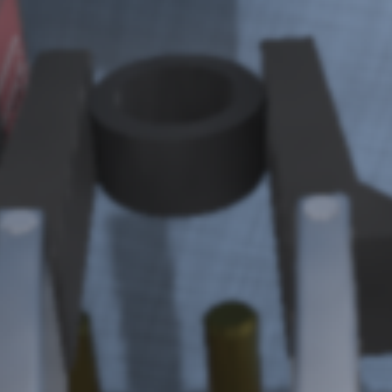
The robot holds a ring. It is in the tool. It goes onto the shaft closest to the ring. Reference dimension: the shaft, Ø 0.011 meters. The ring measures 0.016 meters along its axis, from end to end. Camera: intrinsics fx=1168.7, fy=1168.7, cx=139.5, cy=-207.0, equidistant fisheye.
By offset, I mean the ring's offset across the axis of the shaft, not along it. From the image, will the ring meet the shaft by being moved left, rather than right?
No

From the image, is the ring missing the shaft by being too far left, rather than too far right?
Yes

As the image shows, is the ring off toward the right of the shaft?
No
